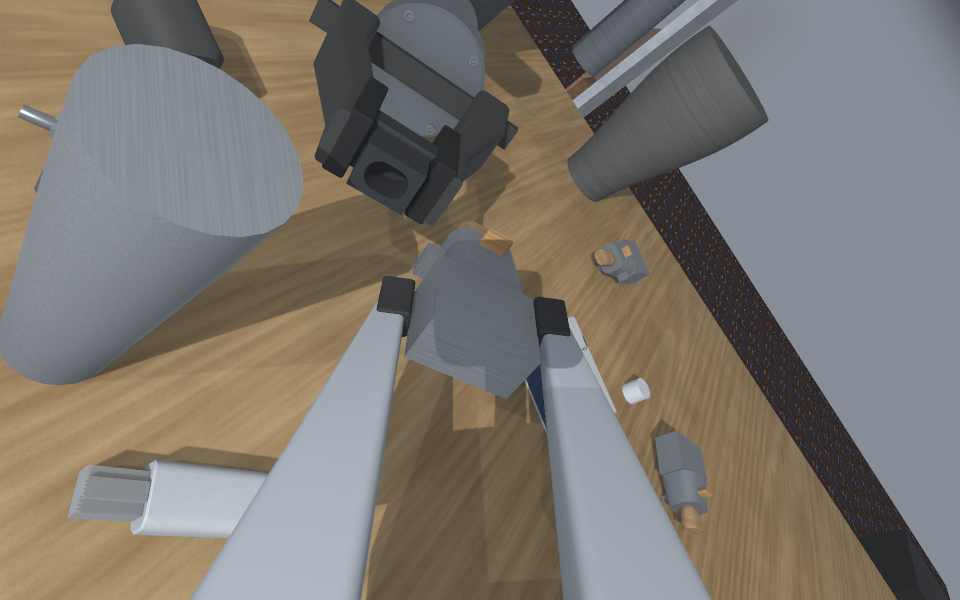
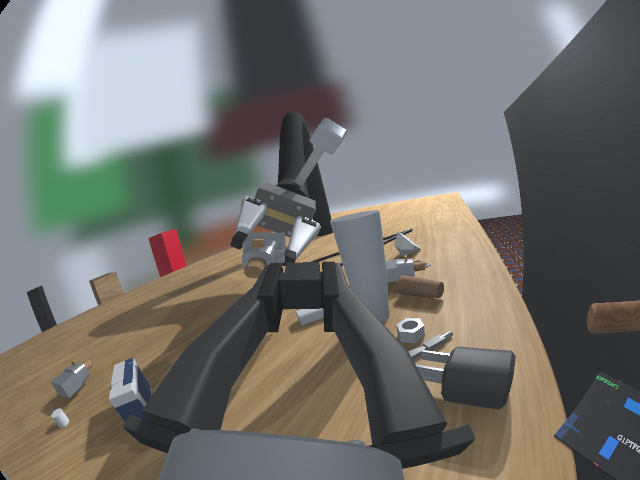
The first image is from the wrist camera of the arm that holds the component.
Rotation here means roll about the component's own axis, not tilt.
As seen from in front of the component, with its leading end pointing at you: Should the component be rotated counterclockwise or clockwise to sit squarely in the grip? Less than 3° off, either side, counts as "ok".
Clockwise

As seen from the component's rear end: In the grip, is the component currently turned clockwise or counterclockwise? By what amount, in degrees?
21.5° clockwise

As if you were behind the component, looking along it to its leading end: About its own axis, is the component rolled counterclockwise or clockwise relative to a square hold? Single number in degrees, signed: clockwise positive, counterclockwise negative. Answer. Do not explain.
+21.5

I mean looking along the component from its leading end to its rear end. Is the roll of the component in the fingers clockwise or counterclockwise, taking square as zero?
Counterclockwise

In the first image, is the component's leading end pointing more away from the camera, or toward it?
Away
